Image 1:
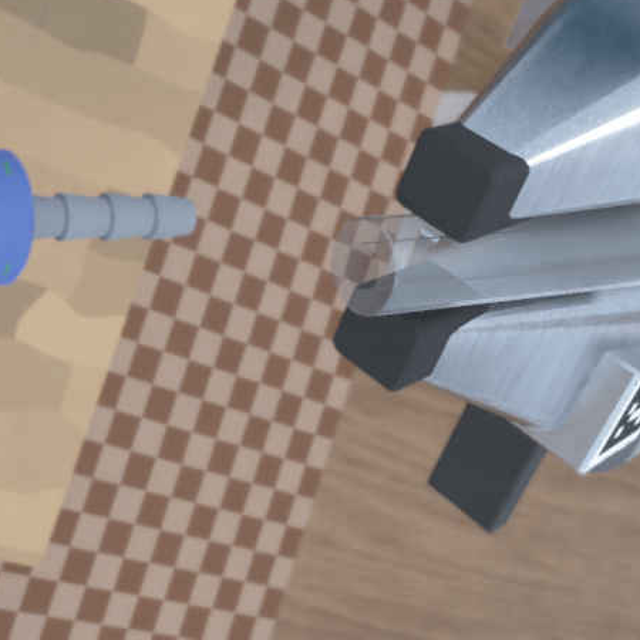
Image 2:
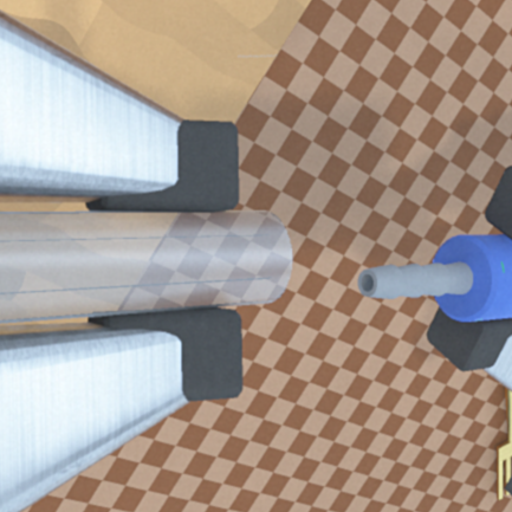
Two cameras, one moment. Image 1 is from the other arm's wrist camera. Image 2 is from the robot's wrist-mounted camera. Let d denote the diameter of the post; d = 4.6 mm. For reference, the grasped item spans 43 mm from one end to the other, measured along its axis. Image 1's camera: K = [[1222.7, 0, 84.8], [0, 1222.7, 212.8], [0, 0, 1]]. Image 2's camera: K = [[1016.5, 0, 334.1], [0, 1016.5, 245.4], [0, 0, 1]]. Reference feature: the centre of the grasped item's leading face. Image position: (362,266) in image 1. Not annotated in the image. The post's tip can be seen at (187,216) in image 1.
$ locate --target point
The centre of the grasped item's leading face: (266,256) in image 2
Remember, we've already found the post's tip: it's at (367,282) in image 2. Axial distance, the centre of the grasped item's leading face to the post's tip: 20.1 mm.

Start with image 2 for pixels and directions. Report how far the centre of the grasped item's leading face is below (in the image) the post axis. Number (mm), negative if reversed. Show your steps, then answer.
Leading end at (266,256), post at (367,282)
Gap along the axis ≈ 20.1 mm
Pushed straight on, it lands at (389,254)
Its miss has a component of 28.1 px toward the top of the picture
Scale that way ≈ 7.86 px/mm
Offset = 28.1 / 7.86 = 3.6 mm
Final answer: -3.6
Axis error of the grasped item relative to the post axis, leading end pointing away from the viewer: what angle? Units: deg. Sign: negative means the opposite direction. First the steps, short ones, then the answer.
If it were straight, the grasped item would be seen about 51° from end-on
It's seen about 54° from end-on
Its rear end leans 54 - 51 = 3° away from the viewer, so its leading end points toward the viewer
Final answer: -3
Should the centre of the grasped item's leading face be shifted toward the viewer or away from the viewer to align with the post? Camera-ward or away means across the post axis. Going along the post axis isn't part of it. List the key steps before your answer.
Image 2: leading end at (266,256), post at (367,282)
Image 1: leading end at (362,266), post at (187,216)
Let g be the gap along the axis, d the offset away from image 2's camera, and s the offset downward in image 2
s ≈ -3.6 mm
In image 2 it looks 11.2 mm out along the axis: 0.71 g + 0.71 d + 0.01 s = 11.2
In image 1 it looks 18.1 mm out along the axis: 0.86 g - 0.42 d + 0.29 s = 18.1
Solving: g = 20.1 mm, d = -4.3 mm
Final answer: Away
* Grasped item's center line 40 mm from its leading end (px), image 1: (621,243)
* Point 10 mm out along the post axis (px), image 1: (272,216)
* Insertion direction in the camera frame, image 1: [-0.90, 0.00, -0.43]
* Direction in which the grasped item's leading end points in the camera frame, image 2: [0.77, -0.03, 0.64]
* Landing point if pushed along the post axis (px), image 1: (194,271)
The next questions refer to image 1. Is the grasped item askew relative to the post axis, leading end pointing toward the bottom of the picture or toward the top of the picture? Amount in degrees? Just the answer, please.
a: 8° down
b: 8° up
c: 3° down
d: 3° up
c
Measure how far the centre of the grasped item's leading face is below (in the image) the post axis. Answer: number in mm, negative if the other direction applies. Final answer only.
5.3
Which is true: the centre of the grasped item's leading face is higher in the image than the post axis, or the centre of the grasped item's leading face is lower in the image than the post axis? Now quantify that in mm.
Lower, 5.3 mm
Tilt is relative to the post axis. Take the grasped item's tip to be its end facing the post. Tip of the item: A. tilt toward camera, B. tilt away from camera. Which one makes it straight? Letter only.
B
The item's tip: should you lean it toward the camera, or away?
away
